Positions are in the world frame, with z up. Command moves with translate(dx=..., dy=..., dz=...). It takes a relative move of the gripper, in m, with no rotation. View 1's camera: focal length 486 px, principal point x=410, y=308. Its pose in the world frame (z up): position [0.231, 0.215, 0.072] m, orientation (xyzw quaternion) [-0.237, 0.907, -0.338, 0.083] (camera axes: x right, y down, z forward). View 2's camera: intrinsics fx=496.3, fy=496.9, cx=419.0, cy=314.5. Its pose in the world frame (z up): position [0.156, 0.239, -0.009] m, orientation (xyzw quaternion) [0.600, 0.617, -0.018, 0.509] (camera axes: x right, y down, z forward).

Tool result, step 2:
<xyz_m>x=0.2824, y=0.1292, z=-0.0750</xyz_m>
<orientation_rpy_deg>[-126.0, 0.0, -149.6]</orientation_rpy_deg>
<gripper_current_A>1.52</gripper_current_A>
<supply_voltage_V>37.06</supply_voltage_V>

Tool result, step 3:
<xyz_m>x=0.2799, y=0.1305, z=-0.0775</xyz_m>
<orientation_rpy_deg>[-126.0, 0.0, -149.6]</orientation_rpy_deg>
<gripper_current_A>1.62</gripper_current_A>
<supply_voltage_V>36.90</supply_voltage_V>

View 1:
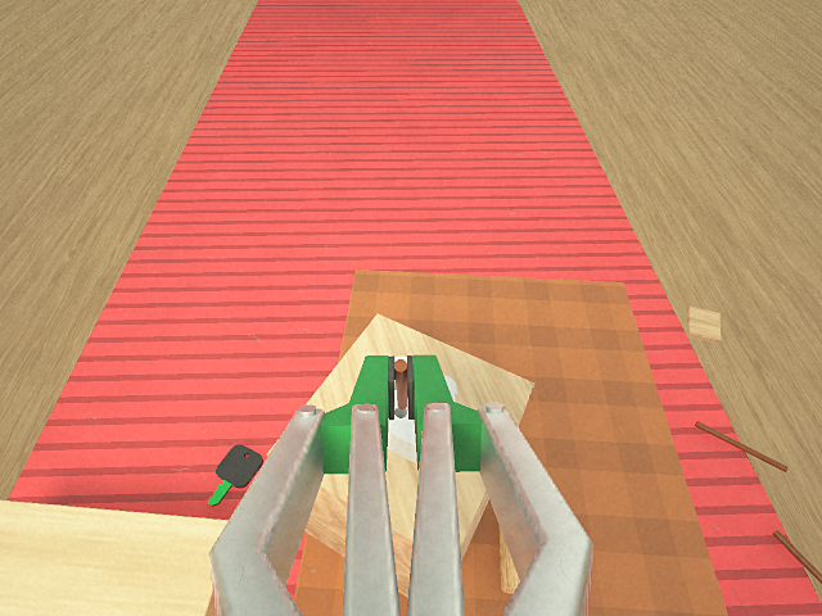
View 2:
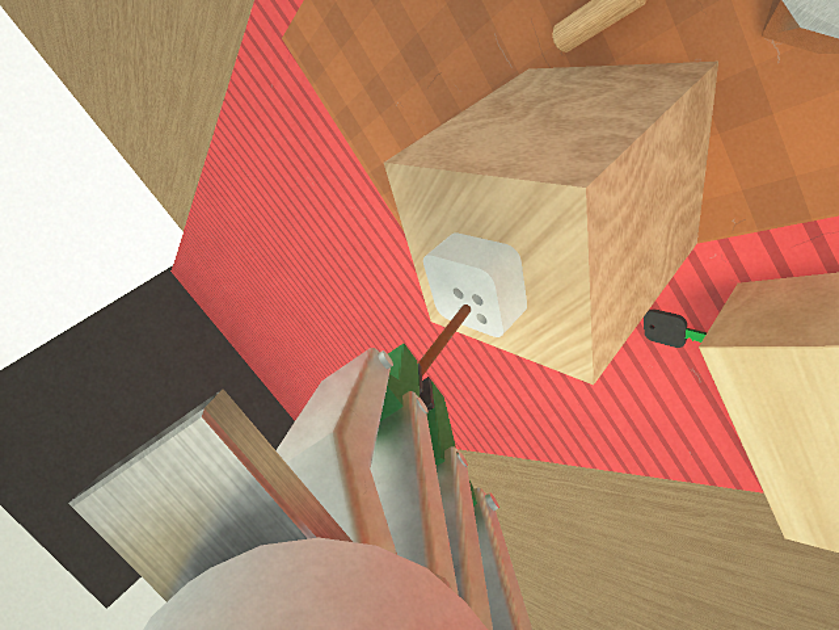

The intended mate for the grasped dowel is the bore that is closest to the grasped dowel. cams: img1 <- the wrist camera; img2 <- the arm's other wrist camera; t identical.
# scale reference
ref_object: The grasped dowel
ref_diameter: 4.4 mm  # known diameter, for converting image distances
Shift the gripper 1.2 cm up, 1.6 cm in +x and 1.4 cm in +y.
translate(dx=0.0160, dy=0.0140, dz=0.0120)
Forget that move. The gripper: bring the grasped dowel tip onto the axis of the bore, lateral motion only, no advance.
translate(dx=0.0008, dy=0.0000, dz=0.0000)
